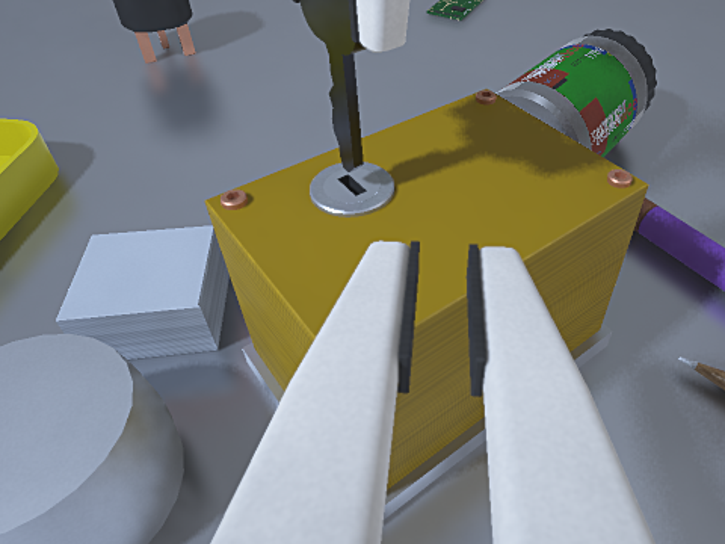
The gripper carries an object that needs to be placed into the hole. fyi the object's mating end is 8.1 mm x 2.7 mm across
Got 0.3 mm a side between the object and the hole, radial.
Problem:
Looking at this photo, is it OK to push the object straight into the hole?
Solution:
Yes. It's lined up and straight, so push it straight in.
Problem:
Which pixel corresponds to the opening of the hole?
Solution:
(352, 185)
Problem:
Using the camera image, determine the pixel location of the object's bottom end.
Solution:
(350, 168)
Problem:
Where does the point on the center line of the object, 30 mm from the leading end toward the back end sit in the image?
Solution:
(338, 50)
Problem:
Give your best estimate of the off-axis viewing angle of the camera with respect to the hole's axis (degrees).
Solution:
53 degrees
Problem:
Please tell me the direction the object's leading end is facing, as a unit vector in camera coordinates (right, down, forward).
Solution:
[-0.02, 0.72, 0.69]
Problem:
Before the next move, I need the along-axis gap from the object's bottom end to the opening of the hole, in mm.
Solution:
5 mm
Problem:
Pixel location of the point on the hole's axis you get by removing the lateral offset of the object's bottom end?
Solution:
(350, 168)
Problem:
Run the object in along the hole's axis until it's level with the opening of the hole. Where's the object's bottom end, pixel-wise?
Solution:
(352, 184)
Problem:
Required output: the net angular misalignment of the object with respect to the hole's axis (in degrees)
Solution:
0 degrees
